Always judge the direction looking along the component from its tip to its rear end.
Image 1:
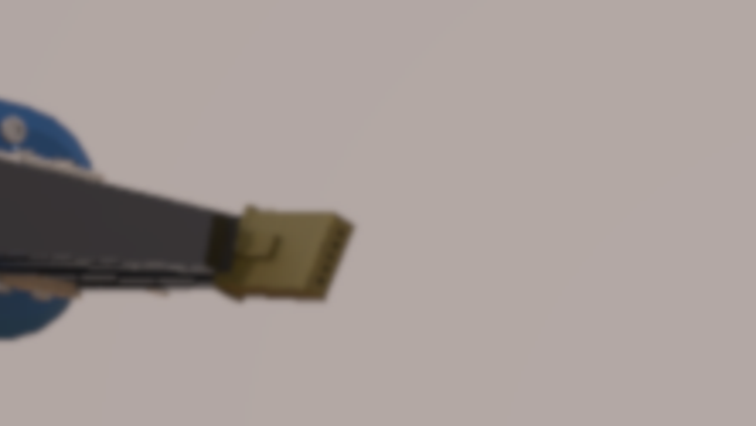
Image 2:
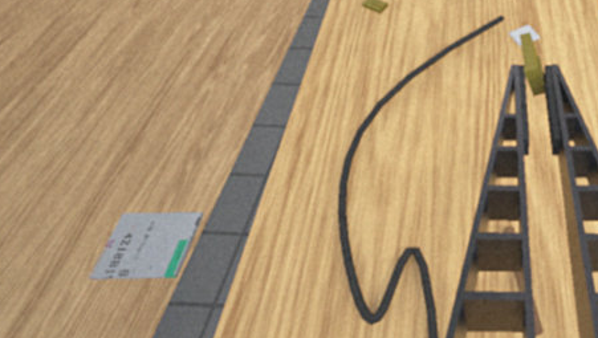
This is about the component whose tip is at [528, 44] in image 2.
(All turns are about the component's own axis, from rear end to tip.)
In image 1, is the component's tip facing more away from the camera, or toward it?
toward

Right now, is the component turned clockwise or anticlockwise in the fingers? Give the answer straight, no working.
clockwise

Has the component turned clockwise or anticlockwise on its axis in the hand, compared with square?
clockwise
